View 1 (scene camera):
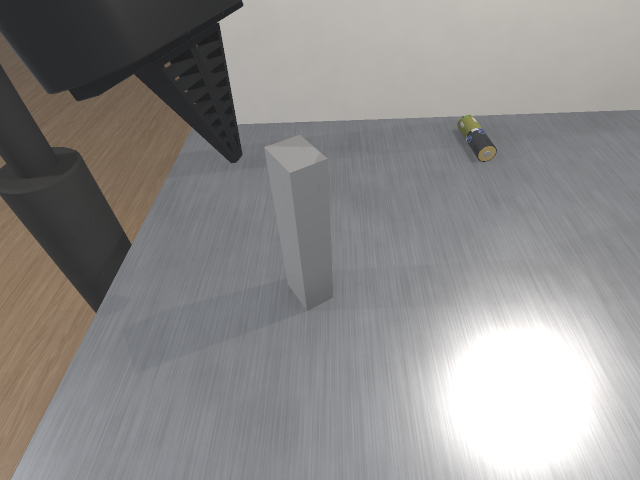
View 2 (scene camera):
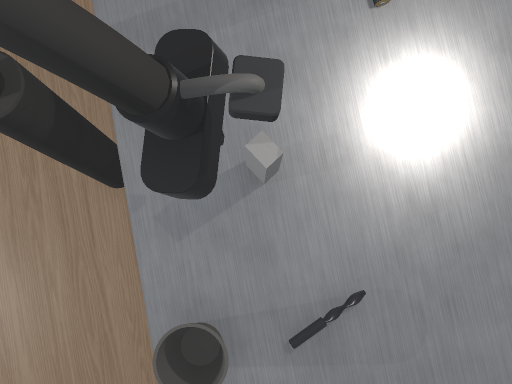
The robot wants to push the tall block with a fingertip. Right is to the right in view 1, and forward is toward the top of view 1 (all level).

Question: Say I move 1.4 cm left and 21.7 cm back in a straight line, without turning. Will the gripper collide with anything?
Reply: No
